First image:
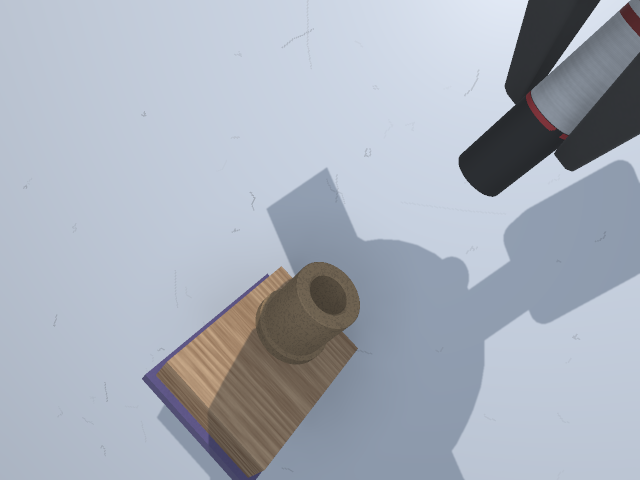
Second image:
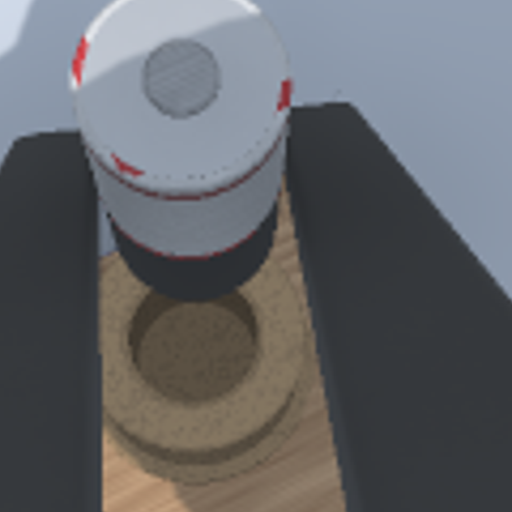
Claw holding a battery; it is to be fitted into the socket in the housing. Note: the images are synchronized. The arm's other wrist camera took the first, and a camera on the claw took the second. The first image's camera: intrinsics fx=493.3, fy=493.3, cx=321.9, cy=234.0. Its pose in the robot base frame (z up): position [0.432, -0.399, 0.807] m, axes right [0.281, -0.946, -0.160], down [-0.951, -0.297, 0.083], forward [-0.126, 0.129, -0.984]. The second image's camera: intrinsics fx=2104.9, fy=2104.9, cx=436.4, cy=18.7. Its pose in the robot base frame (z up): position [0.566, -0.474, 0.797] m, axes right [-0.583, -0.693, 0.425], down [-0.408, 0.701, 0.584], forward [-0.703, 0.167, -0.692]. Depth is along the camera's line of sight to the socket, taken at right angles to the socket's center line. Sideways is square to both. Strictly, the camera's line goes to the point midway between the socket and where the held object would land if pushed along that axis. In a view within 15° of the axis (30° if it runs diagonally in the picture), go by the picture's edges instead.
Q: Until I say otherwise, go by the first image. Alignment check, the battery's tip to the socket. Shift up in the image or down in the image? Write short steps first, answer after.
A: Tip at x=477, y=175, socket at x=329, y=293
Gap along the axis ≈ 72.4 mm
Pushed straight in, it lands at x=333, y=296
Its miss has a component of 4.7 px down in the image
Scale that way ≈ 2.77 px/mm
Offset = 4.7 / 2.77 = 1.7 mm
Answer: Up
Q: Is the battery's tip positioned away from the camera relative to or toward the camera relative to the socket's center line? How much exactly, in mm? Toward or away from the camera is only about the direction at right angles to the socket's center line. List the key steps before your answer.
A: Tip at x=477, y=175, socket at x=329, y=293
Gap along the axis ≈ 72.4 mm
Pushed straight in, it lands at x=333, y=296
Its miss has a component of 0.6 px away from the camera
Scale that way ≈ 2.01 px/mm
Offset = 0.6 / 2.01 = 0.3 mm
Answer: Away, 0.3 mm
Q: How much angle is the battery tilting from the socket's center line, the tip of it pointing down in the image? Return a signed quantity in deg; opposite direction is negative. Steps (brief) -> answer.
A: Tip at x=477, y=175
30 mm back along its center line: x=576, y=93
If it were straight, that would be at x=576, y=93
The difference has a component of 0.0 px up in the image
At about 4.54 px/mm, that's 0.0 / 4.54 = 0.0 mm
Its rear end leans asin(0.0 / 30) = 0° that way
Answer: 0
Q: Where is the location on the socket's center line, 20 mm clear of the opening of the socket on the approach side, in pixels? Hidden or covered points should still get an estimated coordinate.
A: x=360, y=267
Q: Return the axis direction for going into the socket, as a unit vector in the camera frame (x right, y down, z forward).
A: [-0.51, 0.53, 0.68]
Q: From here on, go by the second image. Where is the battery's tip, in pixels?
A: x=195, y=220
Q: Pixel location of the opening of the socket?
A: x=193, y=336
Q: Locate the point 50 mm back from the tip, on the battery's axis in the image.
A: x=181, y=80
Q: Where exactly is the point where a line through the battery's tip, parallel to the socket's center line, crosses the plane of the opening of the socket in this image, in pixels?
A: x=206, y=329
